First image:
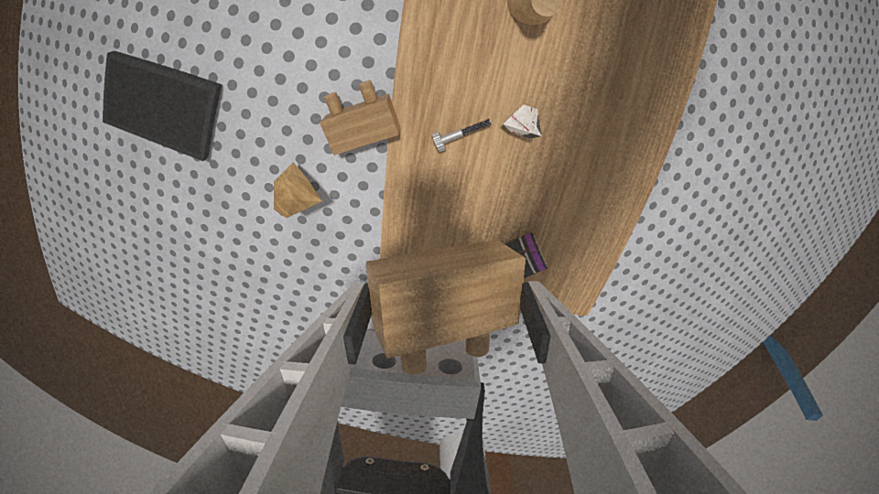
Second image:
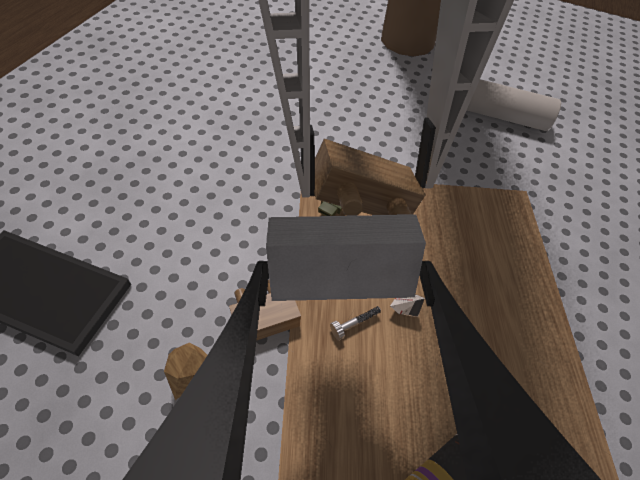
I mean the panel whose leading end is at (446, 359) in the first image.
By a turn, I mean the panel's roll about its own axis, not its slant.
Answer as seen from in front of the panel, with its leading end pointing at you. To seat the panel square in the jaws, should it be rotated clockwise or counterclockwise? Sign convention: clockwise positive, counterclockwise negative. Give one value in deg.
-23
